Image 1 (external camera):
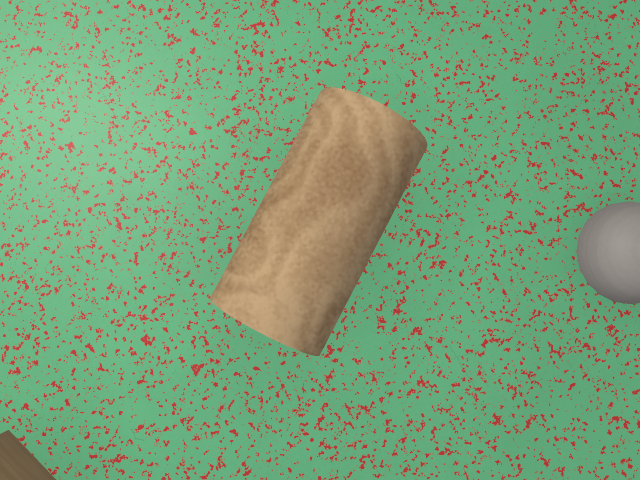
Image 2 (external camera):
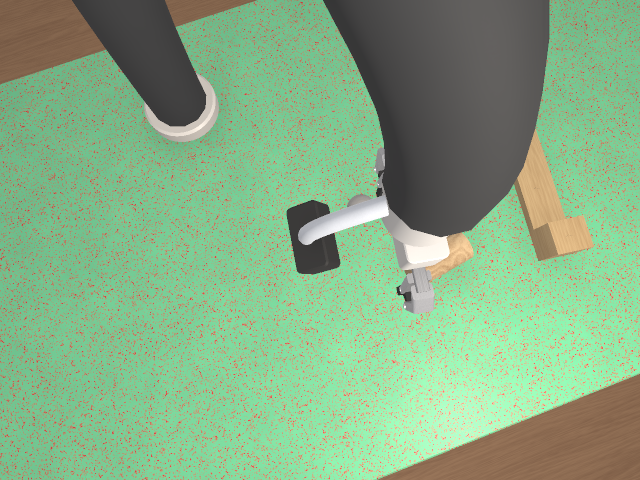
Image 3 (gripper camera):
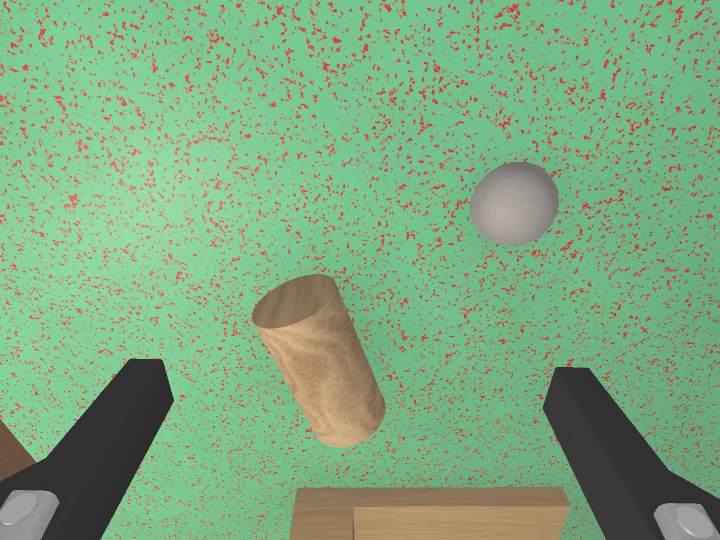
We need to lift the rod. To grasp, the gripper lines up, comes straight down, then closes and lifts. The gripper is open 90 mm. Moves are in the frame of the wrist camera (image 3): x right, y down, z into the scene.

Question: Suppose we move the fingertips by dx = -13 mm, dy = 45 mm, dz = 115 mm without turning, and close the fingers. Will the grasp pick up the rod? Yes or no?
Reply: No

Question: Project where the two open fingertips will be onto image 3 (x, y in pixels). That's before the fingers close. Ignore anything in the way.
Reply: (246, 408) and (422, 411)

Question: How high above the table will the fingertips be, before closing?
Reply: 15 mm
